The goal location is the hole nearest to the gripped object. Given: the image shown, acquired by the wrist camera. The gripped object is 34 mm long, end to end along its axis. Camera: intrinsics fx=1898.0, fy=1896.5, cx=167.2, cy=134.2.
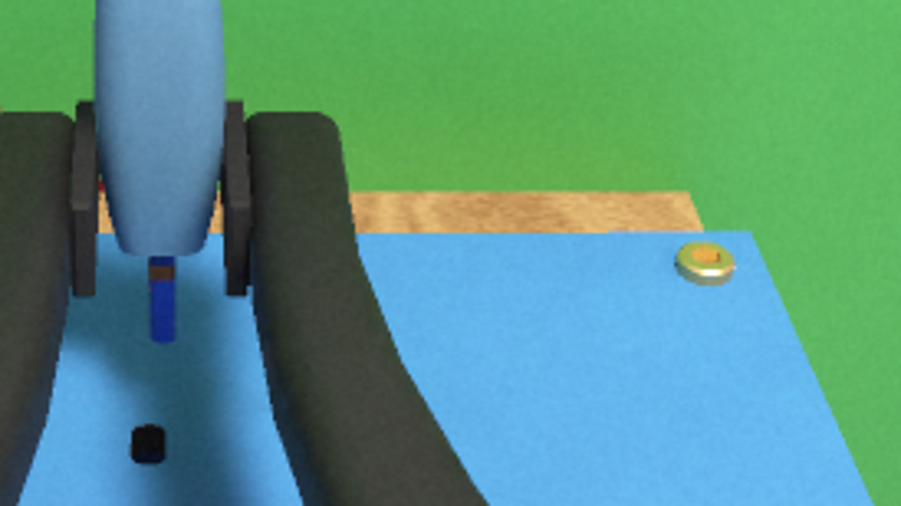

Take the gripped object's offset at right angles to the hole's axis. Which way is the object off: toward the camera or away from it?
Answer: Away from the camera, 3.5 mm.
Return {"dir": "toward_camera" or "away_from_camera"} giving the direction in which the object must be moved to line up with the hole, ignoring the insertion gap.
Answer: {"dir": "toward_camera"}
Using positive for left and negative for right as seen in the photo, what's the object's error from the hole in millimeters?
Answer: -1.1 mm
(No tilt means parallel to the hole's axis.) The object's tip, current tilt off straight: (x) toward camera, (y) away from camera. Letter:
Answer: x
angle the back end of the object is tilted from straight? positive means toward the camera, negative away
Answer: -6°
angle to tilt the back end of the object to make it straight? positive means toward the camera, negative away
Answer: +6°
